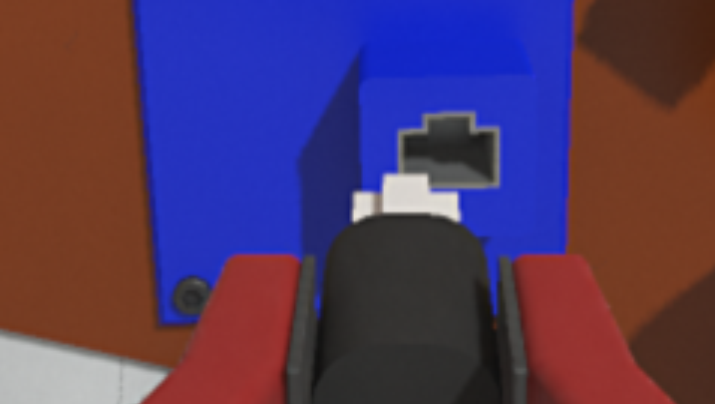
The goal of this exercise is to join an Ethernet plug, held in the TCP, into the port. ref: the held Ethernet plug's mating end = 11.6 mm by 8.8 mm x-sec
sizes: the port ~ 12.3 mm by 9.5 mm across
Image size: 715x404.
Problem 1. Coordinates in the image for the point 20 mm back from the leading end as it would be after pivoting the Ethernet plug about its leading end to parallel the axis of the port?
(411, 292)

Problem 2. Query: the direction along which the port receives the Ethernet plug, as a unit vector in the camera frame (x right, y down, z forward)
[-0.03, -0.40, 0.91]

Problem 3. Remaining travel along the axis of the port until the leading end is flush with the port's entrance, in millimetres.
31 mm

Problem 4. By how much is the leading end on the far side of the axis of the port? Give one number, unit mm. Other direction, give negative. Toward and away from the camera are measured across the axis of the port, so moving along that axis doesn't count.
-5

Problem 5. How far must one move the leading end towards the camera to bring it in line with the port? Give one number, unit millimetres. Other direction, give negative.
-5

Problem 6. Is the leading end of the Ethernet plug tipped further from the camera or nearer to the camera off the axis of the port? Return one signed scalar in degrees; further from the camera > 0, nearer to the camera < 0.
0

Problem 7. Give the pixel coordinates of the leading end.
(405, 218)

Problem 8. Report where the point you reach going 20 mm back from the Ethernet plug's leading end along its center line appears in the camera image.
(406, 292)

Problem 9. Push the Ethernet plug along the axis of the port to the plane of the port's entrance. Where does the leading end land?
(399, 129)

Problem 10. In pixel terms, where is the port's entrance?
(448, 158)

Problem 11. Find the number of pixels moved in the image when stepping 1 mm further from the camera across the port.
7.0
